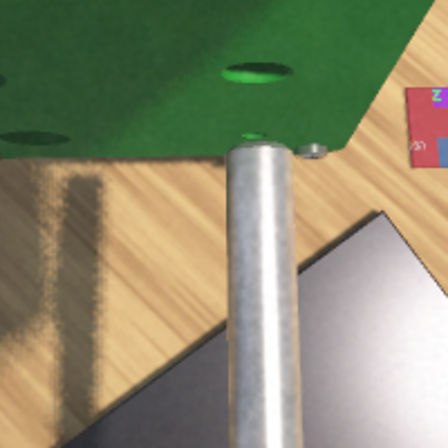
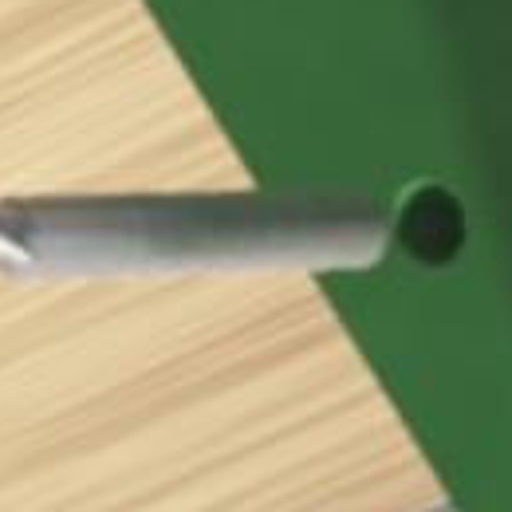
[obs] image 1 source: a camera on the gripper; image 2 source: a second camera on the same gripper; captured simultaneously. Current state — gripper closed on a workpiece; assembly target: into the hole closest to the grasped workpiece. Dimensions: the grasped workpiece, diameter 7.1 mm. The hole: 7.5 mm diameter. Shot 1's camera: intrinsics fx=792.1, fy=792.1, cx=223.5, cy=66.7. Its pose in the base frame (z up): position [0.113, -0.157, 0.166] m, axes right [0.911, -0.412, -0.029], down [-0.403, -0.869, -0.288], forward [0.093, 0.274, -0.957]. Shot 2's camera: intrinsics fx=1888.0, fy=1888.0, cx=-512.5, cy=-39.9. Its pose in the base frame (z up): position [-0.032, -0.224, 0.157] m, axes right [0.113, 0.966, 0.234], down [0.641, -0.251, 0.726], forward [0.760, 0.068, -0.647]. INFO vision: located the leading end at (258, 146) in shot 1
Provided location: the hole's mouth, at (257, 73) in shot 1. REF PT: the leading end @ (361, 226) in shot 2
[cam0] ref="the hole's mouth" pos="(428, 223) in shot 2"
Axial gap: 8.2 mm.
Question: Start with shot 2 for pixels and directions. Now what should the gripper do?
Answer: It's lined up and straight, so slide it straight in.

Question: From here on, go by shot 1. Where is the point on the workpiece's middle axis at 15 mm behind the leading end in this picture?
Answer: (262, 293)

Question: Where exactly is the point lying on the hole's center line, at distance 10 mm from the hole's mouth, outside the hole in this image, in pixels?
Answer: (259, 163)

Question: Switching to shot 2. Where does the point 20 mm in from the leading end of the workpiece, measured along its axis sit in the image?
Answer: (183, 232)

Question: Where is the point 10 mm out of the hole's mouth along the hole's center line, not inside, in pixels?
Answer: (345, 226)

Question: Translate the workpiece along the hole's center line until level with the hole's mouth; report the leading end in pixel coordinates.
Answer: (429, 224)

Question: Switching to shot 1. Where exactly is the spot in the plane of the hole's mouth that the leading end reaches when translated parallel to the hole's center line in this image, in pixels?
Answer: (257, 72)
